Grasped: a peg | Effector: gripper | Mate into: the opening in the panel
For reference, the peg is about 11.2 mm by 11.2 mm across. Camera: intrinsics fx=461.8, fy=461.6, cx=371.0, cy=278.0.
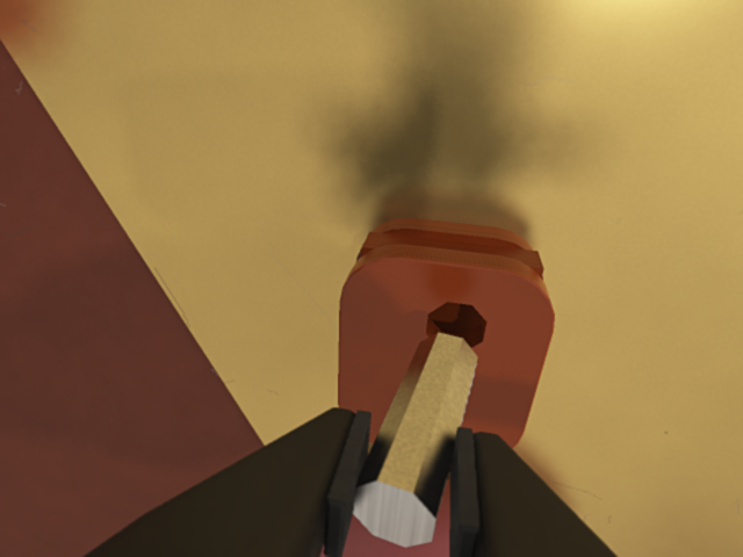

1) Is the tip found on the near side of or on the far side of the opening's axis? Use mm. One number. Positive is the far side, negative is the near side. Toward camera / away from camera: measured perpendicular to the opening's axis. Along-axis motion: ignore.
-3
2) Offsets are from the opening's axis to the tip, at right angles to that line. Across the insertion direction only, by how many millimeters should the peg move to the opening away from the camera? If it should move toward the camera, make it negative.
+3 mm
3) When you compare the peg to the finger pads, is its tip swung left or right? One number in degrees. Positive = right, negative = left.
+10.0
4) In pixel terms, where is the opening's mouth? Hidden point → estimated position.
(455, 327)
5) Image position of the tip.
(446, 359)
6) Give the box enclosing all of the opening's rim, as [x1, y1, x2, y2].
[426, 302, 486, 352]
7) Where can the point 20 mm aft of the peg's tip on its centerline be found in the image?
(420, 433)
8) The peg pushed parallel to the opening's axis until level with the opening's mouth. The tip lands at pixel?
(449, 315)
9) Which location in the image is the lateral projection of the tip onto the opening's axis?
(454, 372)
